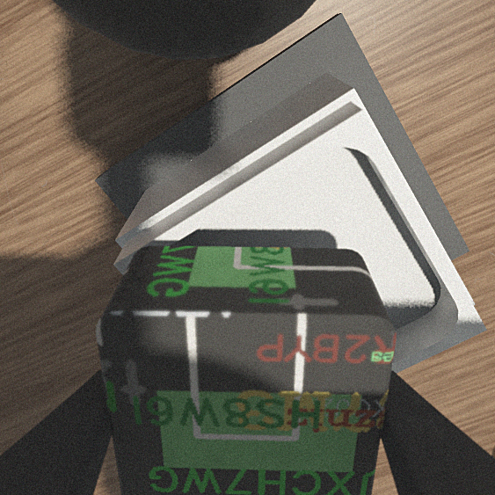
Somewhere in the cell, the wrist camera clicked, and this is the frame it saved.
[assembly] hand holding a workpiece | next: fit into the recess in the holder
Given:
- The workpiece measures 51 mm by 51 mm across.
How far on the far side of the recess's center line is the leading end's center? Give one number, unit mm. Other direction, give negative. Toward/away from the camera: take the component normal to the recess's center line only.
7.3
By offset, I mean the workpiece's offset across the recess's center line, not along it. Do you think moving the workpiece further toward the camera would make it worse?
No
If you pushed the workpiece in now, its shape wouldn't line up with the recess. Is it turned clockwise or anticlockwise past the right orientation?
It's turned clockwise past it.
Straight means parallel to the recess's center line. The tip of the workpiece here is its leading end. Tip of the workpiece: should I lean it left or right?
Left.
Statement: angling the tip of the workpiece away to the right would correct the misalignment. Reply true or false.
false
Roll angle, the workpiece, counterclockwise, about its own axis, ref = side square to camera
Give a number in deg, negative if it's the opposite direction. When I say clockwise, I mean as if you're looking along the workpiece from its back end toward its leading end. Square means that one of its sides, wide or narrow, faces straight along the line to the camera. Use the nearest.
1.5
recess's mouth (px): (306, 298)
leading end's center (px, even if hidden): (247, 339)
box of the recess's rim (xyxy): [133, 131, 469, 424]
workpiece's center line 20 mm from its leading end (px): (245, 411)
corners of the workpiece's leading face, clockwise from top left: (135, 247), (362, 250), (343, 418), (152, 414)
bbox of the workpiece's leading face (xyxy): [135, 247, 362, 418]
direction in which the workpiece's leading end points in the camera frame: [0.03, -0.36, 0.93]
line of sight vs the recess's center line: 35.8 degrees
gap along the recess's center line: 3.9 mm
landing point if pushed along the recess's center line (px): (247, 329)
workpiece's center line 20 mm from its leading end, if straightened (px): (248, 410)
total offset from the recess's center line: 16.6 mm
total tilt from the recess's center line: 1.7 degrees
